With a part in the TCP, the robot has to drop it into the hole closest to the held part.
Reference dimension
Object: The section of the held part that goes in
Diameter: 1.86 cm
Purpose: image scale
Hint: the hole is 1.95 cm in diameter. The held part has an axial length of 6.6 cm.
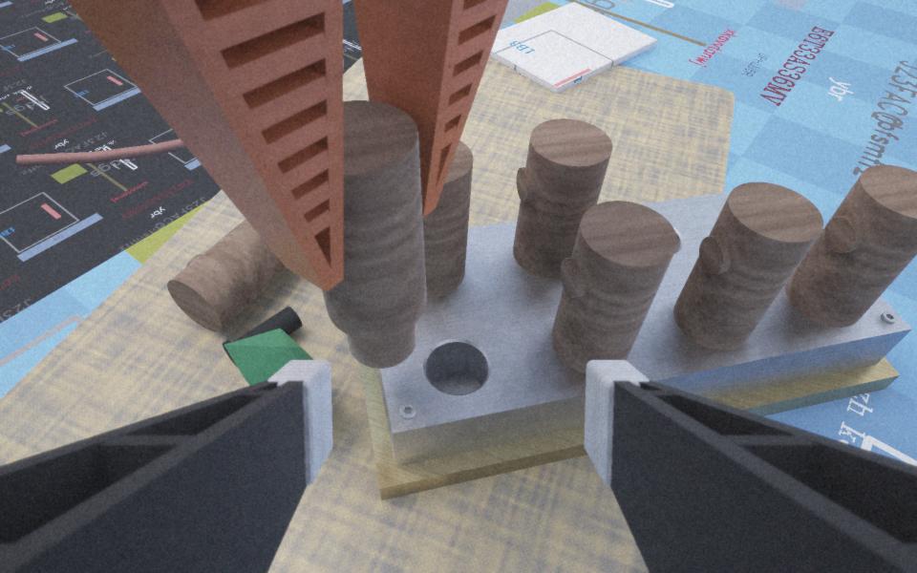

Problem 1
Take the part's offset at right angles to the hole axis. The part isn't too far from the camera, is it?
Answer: No, it isn't.

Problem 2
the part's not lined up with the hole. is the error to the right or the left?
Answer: to the left

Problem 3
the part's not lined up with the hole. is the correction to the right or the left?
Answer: to the right

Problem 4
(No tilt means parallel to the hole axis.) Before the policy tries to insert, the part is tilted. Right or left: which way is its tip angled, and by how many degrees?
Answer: Right, 2 degrees
